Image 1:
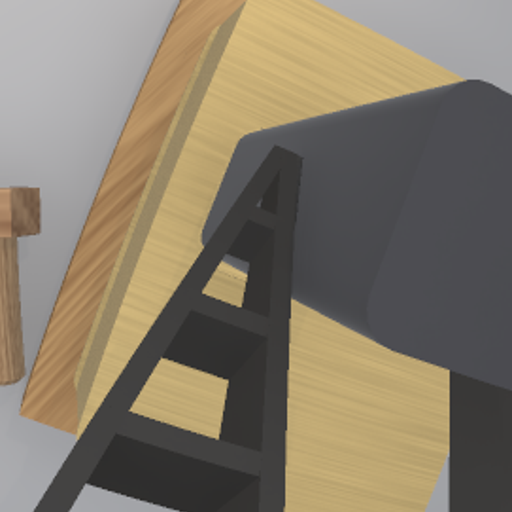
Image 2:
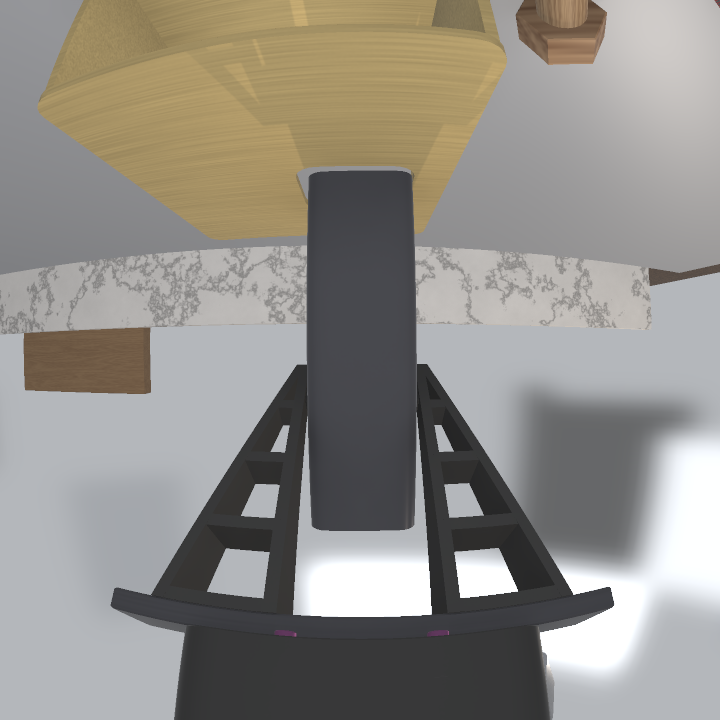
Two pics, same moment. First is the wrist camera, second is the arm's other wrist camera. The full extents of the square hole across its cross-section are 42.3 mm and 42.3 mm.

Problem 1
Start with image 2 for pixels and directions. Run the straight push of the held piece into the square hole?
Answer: Not yet. Shift the held piece 0.19 cm left. Then slide it straight in.
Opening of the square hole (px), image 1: (283, 216)
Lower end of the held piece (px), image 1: (278, 211)
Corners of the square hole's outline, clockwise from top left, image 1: (244, 118), (372, 176), (321, 309), (188, 259)
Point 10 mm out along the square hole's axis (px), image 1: (293, 218)
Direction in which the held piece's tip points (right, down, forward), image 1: [-0.39, -0.01, 0.92]
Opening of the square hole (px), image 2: (355, 189)
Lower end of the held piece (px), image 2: (360, 190)
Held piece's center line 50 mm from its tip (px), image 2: (361, 318)
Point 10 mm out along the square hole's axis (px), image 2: (355, 213)
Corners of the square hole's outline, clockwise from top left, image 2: (292, 168), (417, 166), (405, 208), (308, 209)
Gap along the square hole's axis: 0.02 cm
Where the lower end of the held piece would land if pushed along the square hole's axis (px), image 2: (360, 190)
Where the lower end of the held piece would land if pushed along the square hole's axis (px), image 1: (278, 211)
